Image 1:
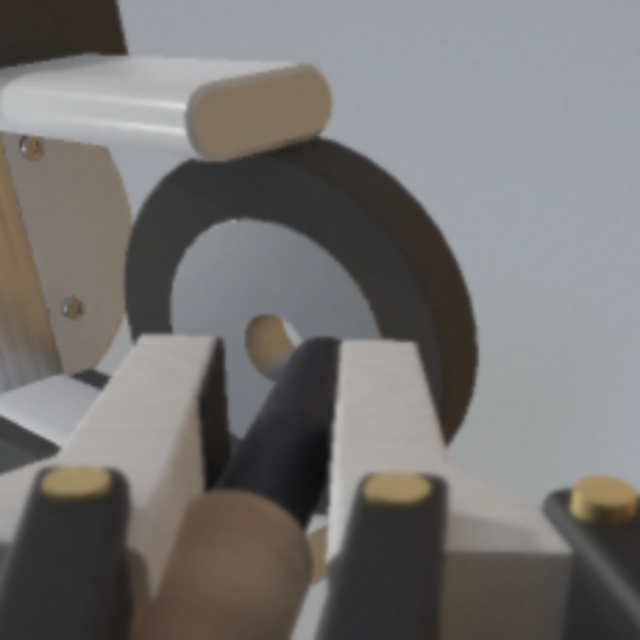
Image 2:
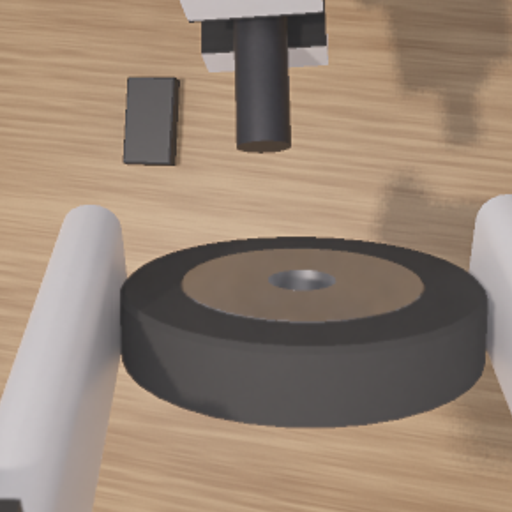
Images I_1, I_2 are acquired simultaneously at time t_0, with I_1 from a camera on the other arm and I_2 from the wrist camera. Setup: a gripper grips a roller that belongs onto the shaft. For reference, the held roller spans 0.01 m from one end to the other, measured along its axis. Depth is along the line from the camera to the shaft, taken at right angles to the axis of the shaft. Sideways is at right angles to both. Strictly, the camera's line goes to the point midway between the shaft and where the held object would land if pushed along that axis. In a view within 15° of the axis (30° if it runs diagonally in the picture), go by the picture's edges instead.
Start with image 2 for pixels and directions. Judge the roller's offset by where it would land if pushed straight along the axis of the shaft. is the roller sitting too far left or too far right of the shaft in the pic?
too far right
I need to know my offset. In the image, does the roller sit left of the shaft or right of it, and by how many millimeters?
Right of it, 5.5 mm
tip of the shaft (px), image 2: (263, 147)
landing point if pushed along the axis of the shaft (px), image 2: (296, 128)
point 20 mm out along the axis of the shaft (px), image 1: (352, 320)
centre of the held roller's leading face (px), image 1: (274, 349)
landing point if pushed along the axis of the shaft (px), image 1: (233, 416)
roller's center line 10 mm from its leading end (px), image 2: (301, 341)
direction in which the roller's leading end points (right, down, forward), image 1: [-0.45, 0.52, -0.73]
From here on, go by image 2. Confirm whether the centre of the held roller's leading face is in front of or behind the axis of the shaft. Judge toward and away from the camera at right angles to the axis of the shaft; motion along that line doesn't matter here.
in front
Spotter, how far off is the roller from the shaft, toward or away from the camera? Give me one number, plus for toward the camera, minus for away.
+12.5 mm
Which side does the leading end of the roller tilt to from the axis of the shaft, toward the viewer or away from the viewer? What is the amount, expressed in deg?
toward, 20.9 degrees
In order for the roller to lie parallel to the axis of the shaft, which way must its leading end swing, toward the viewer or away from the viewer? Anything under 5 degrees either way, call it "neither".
away
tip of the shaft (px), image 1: (326, 374)
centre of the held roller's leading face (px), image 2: (301, 279)
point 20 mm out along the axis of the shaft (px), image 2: (267, 261)
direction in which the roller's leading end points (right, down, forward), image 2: [0.00, -0.99, -0.16]
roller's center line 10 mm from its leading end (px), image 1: (310, 325)
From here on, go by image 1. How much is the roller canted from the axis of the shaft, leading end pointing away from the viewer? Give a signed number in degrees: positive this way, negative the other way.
13.4
